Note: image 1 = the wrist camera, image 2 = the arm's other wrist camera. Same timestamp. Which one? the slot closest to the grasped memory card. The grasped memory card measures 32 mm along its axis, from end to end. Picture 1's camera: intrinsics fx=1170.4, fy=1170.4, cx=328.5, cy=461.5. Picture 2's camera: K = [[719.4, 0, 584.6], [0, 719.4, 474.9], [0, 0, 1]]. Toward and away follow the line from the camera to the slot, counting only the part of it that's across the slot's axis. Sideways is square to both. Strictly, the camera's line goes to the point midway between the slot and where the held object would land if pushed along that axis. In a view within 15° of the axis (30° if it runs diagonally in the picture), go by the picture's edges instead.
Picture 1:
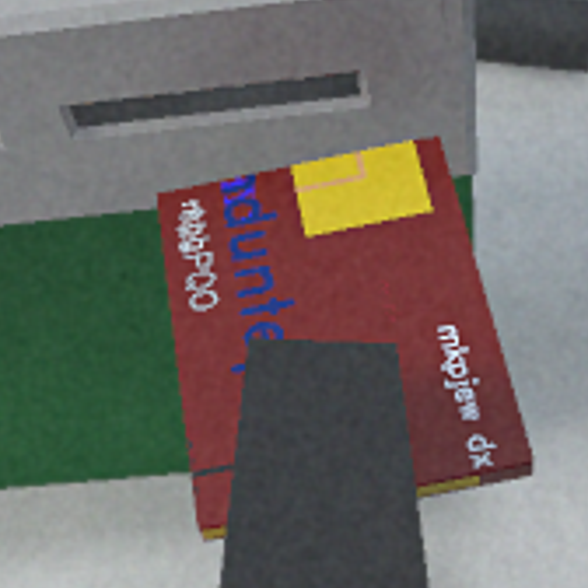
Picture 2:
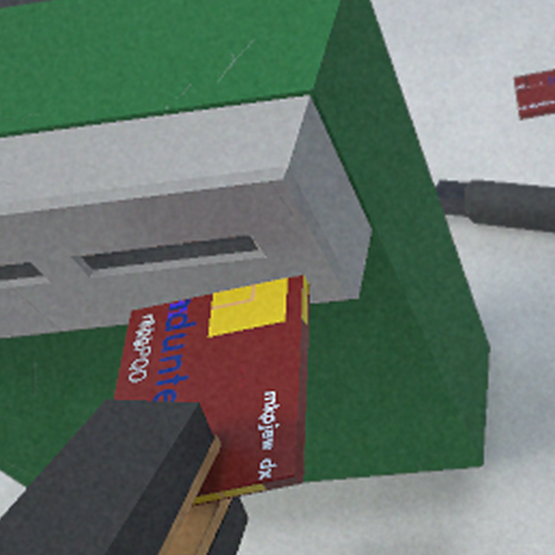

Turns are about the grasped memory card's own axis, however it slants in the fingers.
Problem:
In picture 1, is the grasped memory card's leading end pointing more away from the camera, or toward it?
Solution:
away

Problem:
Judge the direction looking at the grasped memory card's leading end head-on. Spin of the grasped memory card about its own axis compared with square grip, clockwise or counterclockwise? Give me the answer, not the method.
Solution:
clockwise

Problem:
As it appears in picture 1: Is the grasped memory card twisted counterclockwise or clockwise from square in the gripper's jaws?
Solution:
counterclockwise

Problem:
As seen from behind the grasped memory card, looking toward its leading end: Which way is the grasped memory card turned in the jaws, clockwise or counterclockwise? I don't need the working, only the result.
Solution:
counterclockwise

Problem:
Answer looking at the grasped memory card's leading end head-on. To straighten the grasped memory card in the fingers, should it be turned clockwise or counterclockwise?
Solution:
counterclockwise
